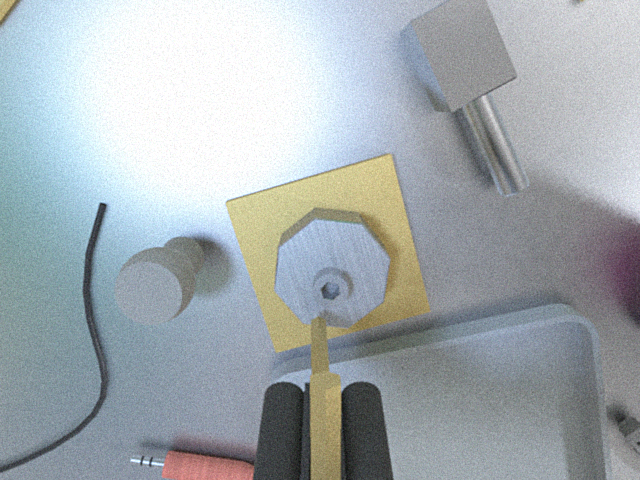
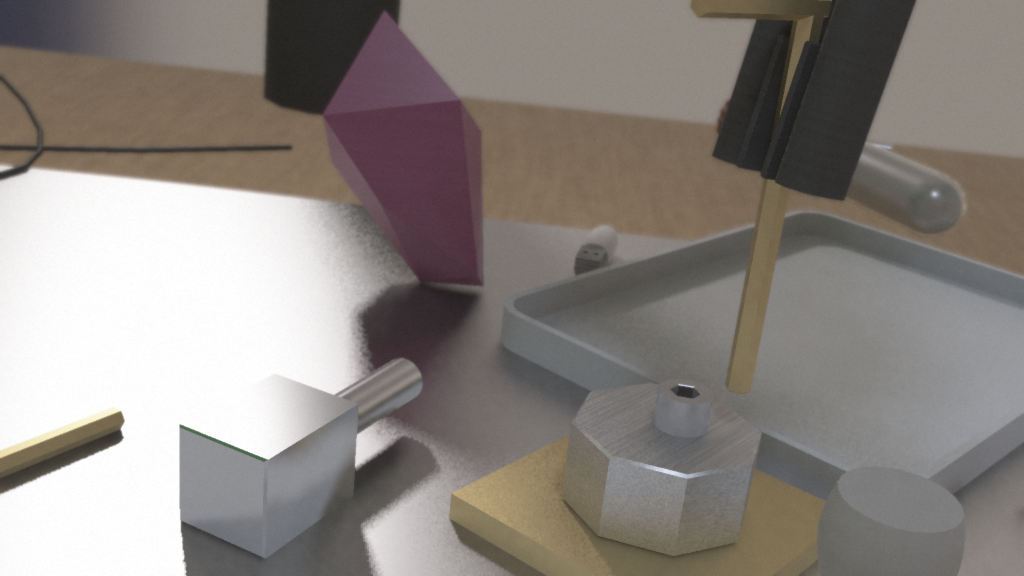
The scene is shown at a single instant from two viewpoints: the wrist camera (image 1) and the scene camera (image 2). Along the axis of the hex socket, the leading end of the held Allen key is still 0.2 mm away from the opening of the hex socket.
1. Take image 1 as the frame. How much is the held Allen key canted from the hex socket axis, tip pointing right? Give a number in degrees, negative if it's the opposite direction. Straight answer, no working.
-1
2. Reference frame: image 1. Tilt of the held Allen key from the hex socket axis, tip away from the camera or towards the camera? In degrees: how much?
Towards, 1 deg
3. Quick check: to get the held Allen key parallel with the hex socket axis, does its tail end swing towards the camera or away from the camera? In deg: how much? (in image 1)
Towards, 1 deg
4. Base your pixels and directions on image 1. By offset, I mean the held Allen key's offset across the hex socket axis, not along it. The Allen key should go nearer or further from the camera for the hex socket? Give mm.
Nearer, 10.5 mm.
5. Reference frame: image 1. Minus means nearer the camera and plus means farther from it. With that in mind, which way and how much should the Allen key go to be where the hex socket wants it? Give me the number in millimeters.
-10.5 mm
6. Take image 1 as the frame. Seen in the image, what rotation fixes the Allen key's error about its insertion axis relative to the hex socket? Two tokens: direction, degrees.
anticlockwise 16
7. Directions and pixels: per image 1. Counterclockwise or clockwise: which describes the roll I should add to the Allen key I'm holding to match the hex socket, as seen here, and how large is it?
Counterclockwise, 16°.
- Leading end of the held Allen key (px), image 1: (318, 323)
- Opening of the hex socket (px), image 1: (330, 291)
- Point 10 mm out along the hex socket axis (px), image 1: (331, 303)
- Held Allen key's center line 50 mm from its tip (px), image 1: (322, 423)
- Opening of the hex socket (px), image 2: (685, 391)
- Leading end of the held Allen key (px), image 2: (737, 389)
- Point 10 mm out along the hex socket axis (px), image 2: (693, 345)
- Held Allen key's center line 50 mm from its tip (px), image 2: (783, 147)
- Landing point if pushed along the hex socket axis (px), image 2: (737, 390)
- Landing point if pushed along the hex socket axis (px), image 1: (318, 323)
